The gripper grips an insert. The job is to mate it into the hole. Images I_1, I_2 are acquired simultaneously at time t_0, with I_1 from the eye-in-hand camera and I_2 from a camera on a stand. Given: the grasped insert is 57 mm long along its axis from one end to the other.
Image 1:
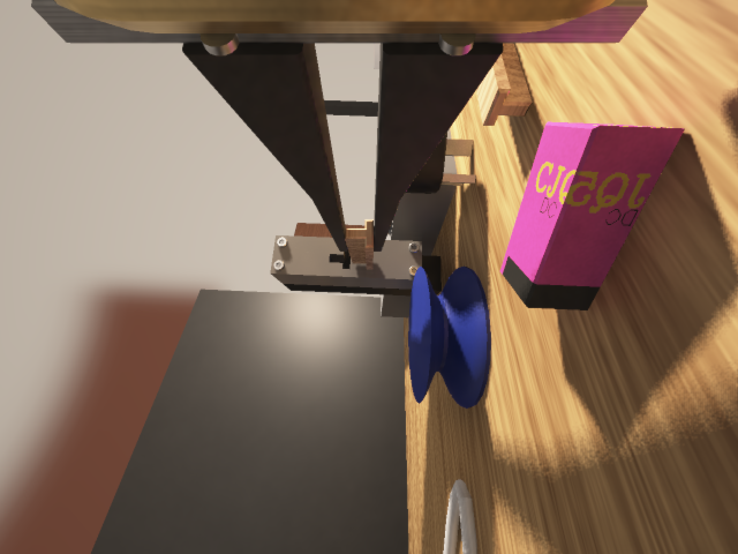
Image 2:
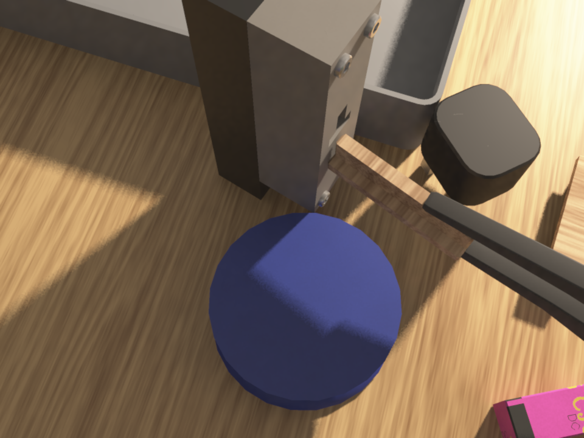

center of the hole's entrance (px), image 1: x=339, y=258
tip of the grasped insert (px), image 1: x=362, y=259
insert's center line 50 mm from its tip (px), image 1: x=359, y=237
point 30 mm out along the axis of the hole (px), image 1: x=334, y=240
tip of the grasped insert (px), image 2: x=338, y=146
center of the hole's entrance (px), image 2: x=340, y=121
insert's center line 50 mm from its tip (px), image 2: x=454, y=228
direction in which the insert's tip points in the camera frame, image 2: [-0.77, -0.59, 0.24]
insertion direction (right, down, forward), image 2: [-0.84, -0.50, 0.21]
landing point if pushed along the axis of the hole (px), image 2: x=336, y=145
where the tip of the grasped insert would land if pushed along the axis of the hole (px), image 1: x=362, y=260

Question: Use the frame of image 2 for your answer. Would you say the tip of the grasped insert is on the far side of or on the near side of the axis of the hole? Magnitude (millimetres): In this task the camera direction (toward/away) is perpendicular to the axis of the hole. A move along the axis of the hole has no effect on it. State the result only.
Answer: far side, 13.1 mm

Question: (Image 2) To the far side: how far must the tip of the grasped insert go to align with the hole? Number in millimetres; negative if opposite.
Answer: -13.1

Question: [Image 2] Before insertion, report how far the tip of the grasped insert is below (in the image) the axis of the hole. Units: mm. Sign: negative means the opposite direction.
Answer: 7.8

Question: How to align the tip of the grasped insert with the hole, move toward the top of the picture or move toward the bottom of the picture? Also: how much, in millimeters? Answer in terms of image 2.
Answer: up, 7.8 mm

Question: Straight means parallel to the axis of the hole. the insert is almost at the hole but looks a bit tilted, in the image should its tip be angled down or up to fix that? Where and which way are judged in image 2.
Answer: its tip should be angled down.

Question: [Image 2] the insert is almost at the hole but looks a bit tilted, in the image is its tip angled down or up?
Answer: its tip is angled up.

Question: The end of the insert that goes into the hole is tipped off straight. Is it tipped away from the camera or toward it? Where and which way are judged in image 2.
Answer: away

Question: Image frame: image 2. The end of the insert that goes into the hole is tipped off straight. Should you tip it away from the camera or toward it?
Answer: toward

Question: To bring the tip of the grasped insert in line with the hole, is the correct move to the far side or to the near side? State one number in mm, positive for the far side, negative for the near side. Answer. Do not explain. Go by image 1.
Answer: 4.1

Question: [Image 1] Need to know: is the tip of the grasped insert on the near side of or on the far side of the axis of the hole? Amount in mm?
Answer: near side, 4.1 mm
